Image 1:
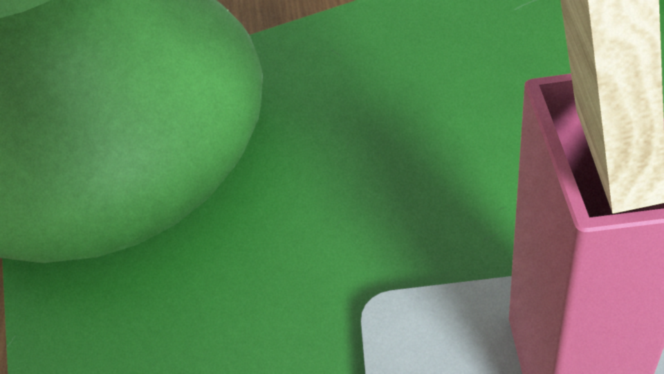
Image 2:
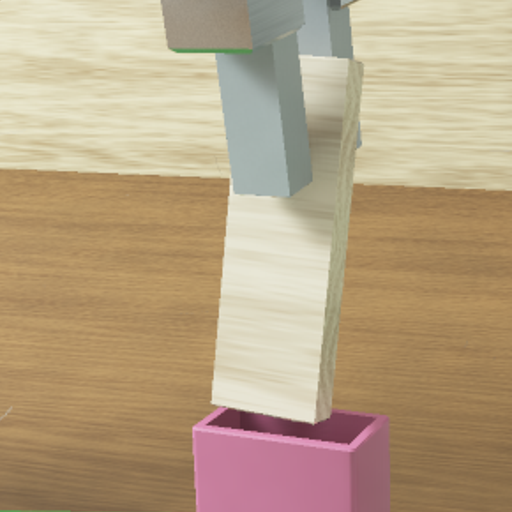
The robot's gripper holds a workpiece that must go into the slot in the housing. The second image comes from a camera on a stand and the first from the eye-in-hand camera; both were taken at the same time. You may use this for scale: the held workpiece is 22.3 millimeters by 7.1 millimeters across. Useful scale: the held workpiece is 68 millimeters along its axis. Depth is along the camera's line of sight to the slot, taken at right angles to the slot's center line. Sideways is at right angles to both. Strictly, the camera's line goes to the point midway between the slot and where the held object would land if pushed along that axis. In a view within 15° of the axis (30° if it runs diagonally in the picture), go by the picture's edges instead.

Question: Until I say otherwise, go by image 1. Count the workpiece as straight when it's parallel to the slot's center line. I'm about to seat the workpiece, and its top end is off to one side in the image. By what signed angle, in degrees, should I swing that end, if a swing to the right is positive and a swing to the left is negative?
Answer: 11°

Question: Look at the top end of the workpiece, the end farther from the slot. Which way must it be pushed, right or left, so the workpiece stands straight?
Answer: Right

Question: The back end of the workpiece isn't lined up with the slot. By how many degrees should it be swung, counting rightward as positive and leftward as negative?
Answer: +11°

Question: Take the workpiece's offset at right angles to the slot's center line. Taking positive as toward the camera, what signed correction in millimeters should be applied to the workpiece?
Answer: -4 mm

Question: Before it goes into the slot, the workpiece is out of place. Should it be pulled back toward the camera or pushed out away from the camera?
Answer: Pushed out

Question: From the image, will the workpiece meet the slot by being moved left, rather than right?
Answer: Yes

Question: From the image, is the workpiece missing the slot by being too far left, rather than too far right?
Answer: No

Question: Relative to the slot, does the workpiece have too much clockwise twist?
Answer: Yes.

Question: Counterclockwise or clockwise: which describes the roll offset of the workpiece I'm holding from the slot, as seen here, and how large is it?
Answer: Clockwise, 3°.

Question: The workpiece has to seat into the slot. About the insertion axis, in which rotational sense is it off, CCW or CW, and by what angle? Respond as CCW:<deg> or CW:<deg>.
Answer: CW:3
